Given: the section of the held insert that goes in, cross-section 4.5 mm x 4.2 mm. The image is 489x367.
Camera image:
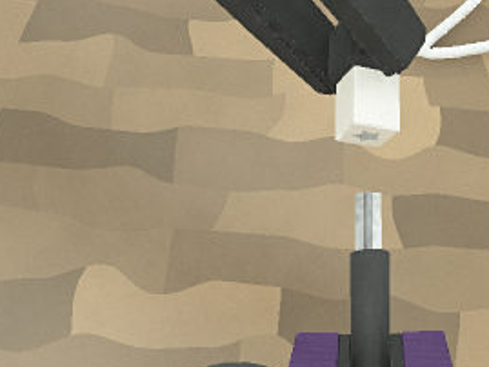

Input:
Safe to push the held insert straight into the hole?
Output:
Yes. It's lined up and straight, so push it straight in.
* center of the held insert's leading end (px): (369, 194)
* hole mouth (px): (367, 136)
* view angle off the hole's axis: 68 deg
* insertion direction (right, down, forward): [-0.02, -0.87, 0.48]
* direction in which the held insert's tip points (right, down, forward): [-0.02, -0.88, 0.48]
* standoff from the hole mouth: 10.8 mm
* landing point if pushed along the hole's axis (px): (368, 136)
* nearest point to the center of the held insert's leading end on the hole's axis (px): (367, 194)
